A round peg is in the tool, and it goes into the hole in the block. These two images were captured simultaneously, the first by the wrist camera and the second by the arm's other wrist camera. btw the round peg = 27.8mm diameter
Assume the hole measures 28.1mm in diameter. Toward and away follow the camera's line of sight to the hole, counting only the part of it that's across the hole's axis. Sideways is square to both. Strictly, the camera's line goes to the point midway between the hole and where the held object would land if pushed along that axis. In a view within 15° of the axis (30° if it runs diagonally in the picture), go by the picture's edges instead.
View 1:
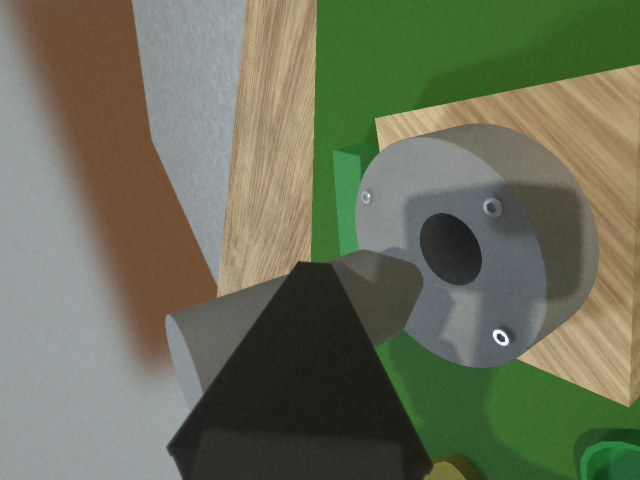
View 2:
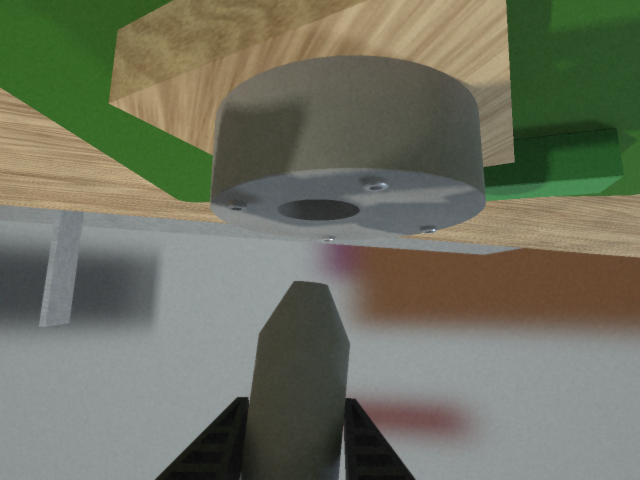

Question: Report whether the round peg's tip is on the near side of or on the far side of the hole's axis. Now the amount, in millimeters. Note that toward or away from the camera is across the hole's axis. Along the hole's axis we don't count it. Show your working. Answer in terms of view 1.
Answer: View 1: leading end at [410, 277], hole at [448, 249]
View 2: leading end at [310, 283], hole at [318, 211]
Let g be the gap along the axis, d the offset away from view 1's camera, and s the offset downward in view 1
s ≈ 3.1 mm
In view 1 it looks 14.6 mm out along the axis: 0.72 g + 0.7 d - 0.01 s = 14.6
In view 2 it looks -2.2 mm across the axis (right is positive): 0.85 d + 0.53 s = -2.2
Solving: g = 24.7 mm, d = -4.5 mm
So: 4.5 mm to the near side

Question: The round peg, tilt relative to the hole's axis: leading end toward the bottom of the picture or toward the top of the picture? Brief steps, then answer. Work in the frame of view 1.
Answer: Leading end at [410, 277]
50 mm back along its center line: [277, 335]
If it were straight, that would be at [273, 343]
The difference has a component of 6.0 px toward the top of the picture
At about 3.92 px/mm, that's 6.0 / 3.92 = 1.5 mm
Its back end leans asin(1.5 / 50) = 2° that way, so its leading end points toward the bottom of the picture
So: down

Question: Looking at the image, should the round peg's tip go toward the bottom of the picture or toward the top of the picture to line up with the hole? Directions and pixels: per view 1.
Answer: up
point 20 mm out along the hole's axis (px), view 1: [408, 267]
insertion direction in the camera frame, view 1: [0.84, -0.29, 0.46]
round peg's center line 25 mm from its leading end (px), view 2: [301, 366]
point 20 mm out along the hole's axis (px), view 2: [317, 269]
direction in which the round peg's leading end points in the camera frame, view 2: [0.11, -0.97, 0.22]
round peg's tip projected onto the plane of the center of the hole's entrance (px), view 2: [311, 207]
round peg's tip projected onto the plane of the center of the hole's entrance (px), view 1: [460, 253]

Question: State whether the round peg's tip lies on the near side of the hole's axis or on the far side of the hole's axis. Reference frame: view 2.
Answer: near side

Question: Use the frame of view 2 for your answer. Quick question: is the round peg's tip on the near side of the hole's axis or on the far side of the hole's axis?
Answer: near side
